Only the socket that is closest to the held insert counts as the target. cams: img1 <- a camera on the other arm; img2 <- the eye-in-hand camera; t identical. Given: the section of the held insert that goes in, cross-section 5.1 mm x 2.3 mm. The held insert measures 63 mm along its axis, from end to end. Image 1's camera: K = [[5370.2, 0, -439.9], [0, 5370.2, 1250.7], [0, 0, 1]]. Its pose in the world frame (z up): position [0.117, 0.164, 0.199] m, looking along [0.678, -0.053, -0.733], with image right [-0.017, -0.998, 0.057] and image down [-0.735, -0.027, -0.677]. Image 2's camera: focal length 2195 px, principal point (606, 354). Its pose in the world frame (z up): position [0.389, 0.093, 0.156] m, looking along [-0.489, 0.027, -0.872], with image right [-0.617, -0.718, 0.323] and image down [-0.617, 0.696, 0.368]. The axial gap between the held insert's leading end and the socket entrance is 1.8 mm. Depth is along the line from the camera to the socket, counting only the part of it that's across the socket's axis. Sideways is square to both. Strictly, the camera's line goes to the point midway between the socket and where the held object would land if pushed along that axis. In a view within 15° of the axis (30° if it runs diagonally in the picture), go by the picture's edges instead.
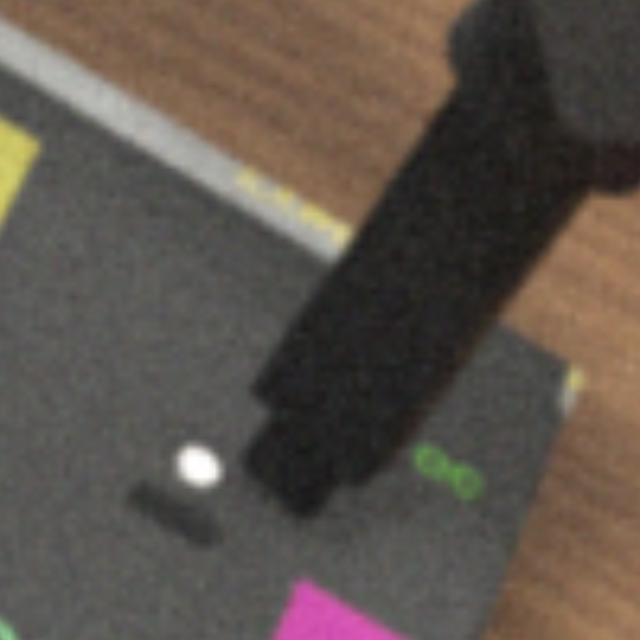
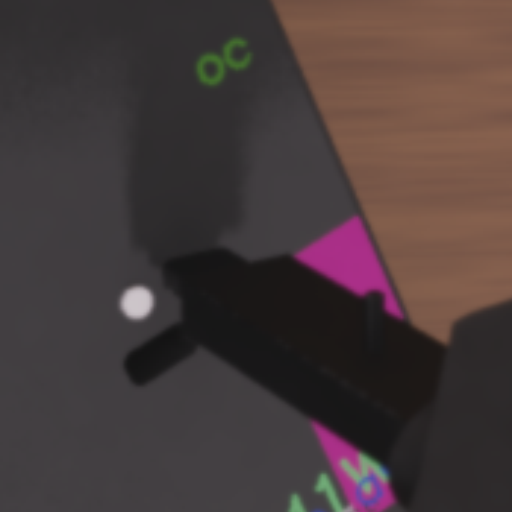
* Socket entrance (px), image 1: (175, 516)
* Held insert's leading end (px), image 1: (280, 482)
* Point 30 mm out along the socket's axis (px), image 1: (459, 117)
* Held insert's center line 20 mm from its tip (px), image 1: (442, 253)
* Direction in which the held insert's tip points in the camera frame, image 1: [-0.29, 0.45, 0.84]
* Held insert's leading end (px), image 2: (195, 268)
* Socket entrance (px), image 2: (161, 353)
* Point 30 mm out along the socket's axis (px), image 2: (404, 460)
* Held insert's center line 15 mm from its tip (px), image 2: (317, 344)
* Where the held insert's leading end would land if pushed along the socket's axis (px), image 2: (183, 263)
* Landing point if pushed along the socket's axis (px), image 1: (264, 504)
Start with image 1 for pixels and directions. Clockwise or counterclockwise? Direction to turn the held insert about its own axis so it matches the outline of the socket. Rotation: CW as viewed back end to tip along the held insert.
Counterclockwise
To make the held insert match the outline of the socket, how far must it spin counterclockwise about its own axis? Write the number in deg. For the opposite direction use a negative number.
20
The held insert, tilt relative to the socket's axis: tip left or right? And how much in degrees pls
1 degree right
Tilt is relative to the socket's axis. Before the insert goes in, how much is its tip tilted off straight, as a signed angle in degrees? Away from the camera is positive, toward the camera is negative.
+9°
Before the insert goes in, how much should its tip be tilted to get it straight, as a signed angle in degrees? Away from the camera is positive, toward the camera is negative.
-9°
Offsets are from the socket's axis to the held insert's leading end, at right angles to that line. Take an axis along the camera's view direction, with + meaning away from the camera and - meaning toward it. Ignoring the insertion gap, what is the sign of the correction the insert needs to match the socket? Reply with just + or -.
-
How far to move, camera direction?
5 mm toward the camera.
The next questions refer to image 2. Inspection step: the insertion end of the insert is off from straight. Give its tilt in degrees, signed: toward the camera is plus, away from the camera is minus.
5°
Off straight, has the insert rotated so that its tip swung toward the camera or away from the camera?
Toward the camera
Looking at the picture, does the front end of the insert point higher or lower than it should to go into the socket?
higher
